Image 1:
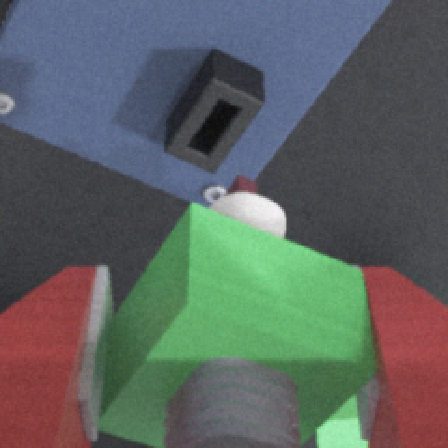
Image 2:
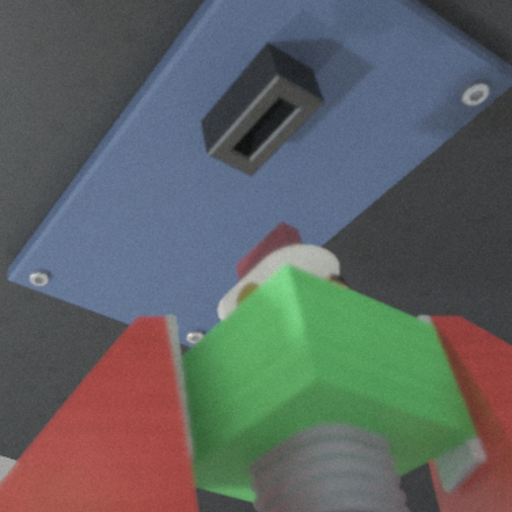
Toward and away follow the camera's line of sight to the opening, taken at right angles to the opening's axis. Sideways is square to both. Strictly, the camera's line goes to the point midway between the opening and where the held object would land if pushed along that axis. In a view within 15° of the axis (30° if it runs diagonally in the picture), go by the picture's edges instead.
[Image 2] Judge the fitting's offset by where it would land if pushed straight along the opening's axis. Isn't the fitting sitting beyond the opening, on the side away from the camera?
Yes

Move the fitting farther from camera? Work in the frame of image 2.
No

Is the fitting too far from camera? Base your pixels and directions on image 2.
Yes

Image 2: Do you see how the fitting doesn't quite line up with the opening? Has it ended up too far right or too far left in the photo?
It's ended up too far left.

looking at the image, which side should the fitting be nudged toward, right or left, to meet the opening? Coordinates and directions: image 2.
right

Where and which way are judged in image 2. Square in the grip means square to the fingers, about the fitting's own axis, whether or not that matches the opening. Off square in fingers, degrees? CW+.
+28.4°
